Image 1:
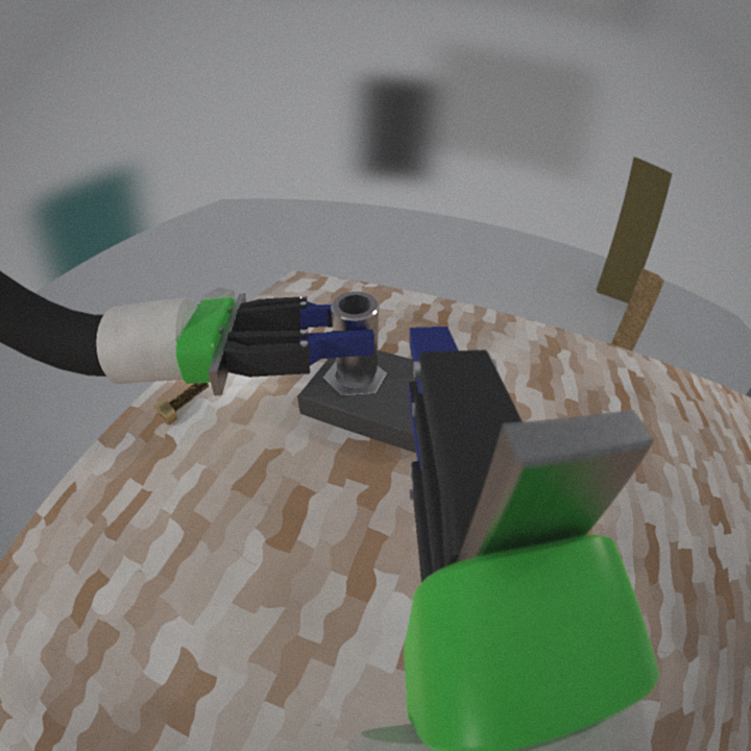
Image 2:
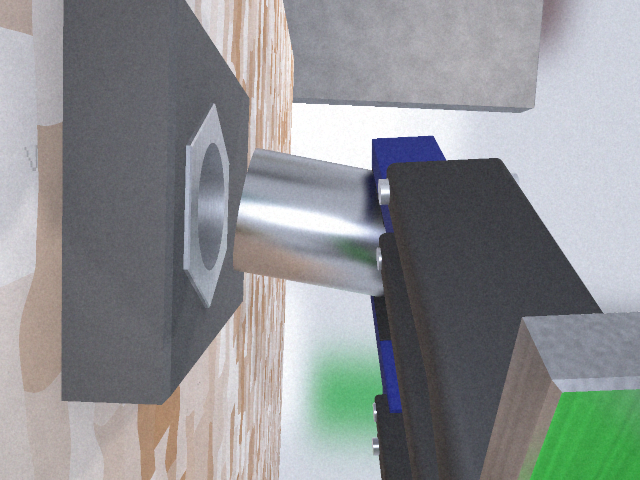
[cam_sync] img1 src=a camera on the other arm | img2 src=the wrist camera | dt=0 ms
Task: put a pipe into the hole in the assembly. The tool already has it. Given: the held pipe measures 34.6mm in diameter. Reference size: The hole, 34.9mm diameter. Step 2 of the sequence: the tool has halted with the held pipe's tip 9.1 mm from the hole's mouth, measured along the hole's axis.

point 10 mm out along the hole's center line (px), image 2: (249, 208)
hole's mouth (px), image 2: (212, 207)
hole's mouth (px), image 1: (355, 374)
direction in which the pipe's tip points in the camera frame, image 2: [-0.98, -0.18, -0.04]
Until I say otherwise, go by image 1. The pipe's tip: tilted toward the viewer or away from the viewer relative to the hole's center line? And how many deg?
away, 8°
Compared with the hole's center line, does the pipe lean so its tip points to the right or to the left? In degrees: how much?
right, 2°
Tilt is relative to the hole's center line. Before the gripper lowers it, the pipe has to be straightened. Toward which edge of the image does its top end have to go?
Right
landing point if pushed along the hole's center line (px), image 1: (357, 375)
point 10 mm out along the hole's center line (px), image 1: (355, 365)
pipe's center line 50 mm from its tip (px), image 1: (355, 322)
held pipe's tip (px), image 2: (246, 209)
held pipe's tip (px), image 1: (357, 367)
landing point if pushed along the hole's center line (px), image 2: (214, 208)
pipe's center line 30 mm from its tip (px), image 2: (352, 229)
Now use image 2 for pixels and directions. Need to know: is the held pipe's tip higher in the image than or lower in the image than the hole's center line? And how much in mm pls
lower, 0.2 mm
